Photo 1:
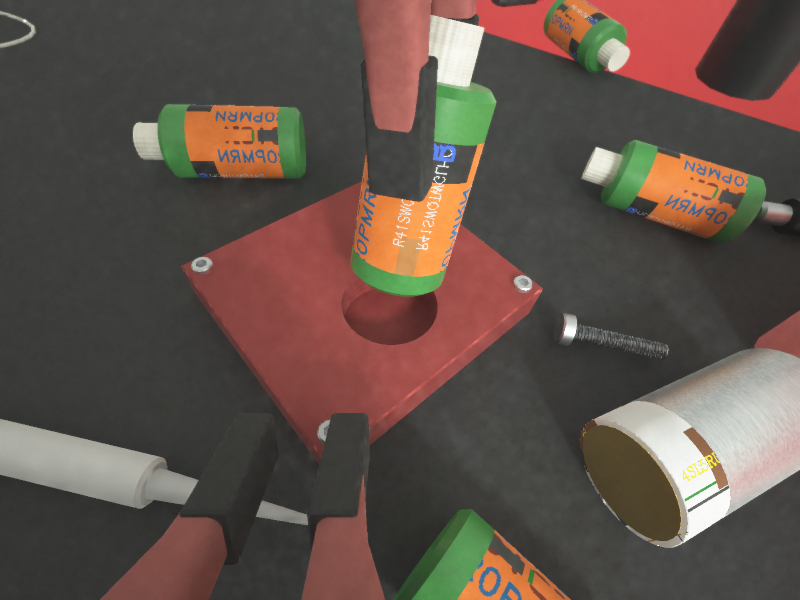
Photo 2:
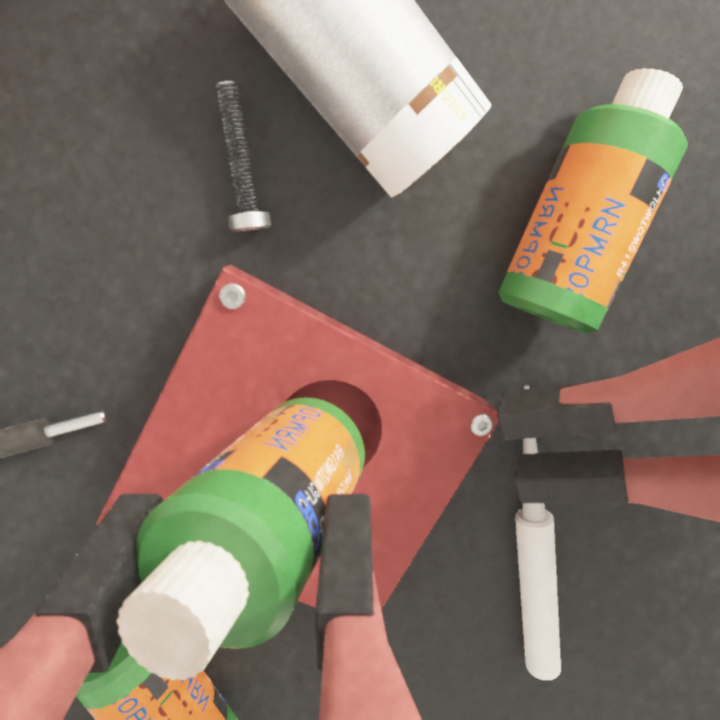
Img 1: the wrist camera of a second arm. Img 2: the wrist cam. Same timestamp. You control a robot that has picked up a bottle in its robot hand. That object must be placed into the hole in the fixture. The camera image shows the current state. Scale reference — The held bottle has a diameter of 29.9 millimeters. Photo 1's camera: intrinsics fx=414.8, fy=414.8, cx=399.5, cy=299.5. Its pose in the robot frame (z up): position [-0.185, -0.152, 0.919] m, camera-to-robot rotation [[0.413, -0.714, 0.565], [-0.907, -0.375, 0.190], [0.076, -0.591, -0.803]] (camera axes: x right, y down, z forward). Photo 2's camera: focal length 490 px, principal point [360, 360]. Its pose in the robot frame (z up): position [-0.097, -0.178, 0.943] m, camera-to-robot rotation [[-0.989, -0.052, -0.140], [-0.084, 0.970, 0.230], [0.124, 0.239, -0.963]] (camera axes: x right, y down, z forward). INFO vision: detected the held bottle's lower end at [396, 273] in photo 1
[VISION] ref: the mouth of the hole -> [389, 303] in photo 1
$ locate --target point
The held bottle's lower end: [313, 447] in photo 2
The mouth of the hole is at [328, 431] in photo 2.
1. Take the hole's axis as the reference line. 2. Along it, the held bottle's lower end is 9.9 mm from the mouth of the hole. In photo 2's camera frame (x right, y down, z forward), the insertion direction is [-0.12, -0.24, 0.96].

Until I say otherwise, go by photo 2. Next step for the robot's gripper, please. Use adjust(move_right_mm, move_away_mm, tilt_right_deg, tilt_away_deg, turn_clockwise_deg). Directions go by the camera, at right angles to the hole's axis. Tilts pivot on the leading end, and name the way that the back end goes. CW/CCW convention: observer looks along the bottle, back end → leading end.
adjust(5.0, 0.1, 20, 2, 0)
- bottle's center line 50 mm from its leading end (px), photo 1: [433, 105]
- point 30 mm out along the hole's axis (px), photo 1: [396, 238]
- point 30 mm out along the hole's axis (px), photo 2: [336, 479]
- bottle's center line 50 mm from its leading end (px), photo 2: [224, 558]
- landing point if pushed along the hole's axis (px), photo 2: [312, 433]
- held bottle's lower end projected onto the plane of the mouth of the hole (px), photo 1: [394, 291]
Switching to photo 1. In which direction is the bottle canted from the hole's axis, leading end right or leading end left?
left
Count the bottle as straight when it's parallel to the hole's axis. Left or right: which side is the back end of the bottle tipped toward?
Right
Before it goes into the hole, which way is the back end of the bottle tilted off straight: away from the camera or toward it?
The back end is tilted 19° away from the camera.
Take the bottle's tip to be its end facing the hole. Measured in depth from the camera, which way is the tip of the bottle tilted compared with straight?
Toward the camera
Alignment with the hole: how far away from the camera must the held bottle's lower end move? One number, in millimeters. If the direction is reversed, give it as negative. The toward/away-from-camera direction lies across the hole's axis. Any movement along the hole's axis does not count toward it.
-4.9
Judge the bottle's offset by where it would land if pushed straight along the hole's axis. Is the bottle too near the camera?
No
